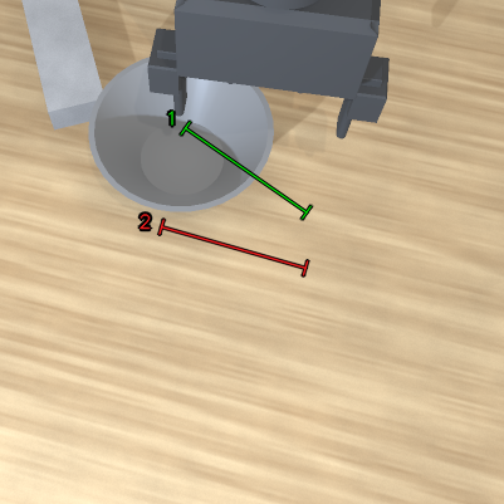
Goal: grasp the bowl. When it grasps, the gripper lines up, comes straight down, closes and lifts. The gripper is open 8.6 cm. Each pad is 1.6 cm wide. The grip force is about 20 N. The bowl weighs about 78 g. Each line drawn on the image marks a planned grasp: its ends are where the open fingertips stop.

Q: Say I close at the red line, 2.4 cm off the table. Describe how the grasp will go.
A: A finger hits the bowl on the way in.
